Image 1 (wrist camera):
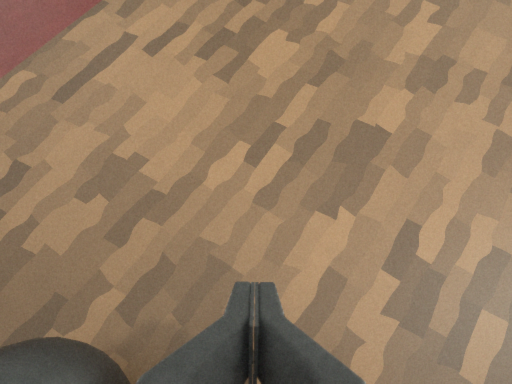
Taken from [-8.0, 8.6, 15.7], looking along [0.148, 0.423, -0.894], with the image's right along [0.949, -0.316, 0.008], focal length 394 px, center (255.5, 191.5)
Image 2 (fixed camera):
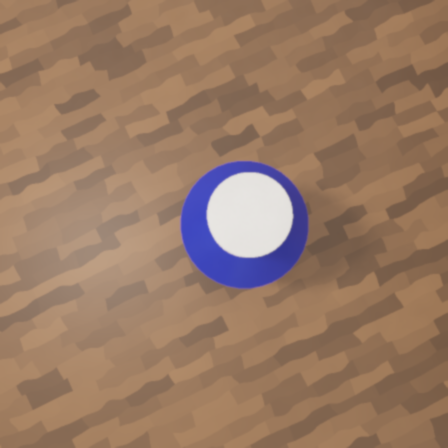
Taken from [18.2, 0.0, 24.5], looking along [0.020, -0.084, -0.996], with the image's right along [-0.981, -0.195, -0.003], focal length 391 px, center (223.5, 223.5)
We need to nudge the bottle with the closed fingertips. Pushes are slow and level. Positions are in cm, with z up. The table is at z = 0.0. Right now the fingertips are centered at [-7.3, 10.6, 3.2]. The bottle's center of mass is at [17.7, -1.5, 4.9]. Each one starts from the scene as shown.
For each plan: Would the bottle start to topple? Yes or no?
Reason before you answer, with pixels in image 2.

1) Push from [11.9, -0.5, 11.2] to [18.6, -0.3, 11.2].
Center of mass: [241, 229]
Path: [409, 279] to [215, 245]
The push is 11.2 cm up, and the edge of the base is 2.7 cm past the center of mass.
Tipping takes table friction over about 0.2, and most tables have more.
Answer: Yes

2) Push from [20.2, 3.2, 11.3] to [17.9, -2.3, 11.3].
Center of mass: [241, 229]
Path: [146, 340] to [248, 192]
The push is 11.3 cm up, and the edge of the base is 2.7 cm past the center of mass.
Tipping takes table friction over about 0.2, and most tables have more.
Answer: Yes
